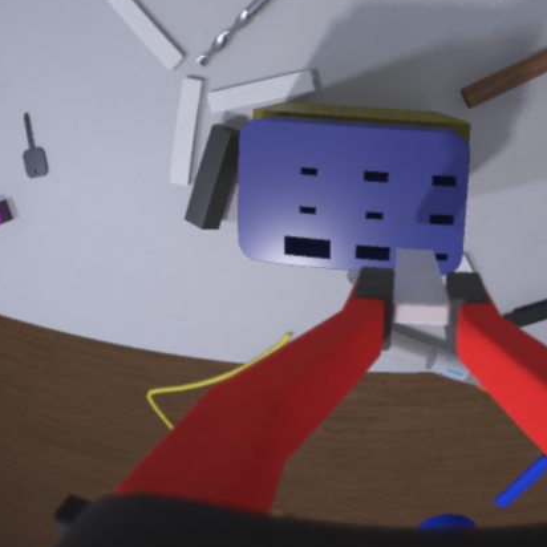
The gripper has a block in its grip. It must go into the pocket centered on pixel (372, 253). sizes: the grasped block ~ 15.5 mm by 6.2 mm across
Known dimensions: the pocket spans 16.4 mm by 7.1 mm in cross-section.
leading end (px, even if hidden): [414, 255]
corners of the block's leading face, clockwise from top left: [398, 249], [431, 251], [430, 262], [397, 260]
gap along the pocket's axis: 23.2 mm
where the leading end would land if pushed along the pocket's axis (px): [414, 240]
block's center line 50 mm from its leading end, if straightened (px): [415, 302]
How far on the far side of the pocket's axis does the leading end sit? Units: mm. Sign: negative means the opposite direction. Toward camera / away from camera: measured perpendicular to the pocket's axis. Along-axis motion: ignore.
-8.7
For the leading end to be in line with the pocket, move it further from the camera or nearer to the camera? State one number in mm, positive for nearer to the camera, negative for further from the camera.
-8.7
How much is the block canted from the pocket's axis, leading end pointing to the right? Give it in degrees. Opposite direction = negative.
0
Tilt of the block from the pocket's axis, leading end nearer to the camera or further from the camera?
further
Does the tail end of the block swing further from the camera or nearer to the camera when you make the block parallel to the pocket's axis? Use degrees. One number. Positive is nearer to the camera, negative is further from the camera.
-7
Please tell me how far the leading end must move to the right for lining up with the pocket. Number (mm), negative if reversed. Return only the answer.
-18.8
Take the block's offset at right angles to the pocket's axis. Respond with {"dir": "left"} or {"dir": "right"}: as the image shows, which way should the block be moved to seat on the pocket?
{"dir": "left"}
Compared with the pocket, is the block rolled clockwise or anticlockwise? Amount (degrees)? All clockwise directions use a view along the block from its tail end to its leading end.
0 deg
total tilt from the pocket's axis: 7 deg
